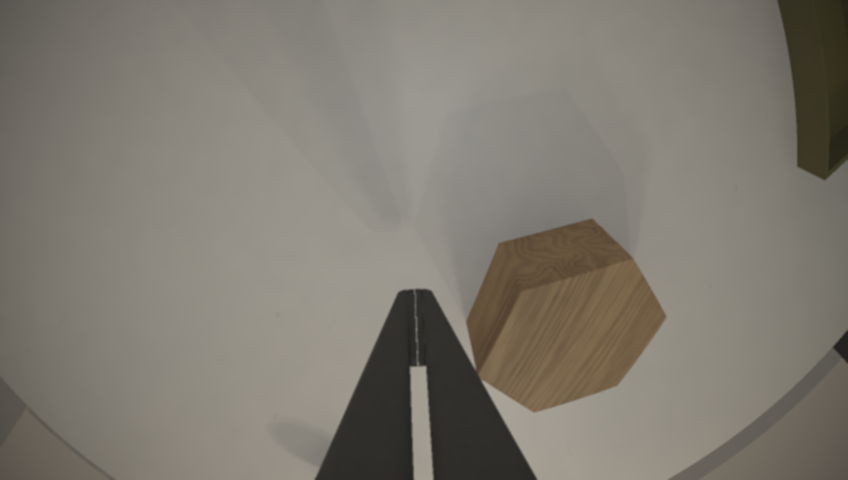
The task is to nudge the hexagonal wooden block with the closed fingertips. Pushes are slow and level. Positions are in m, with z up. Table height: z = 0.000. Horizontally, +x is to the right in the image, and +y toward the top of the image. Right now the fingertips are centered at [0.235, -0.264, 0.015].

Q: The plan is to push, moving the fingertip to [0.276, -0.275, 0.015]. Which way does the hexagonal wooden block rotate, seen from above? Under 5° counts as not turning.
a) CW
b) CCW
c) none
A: c
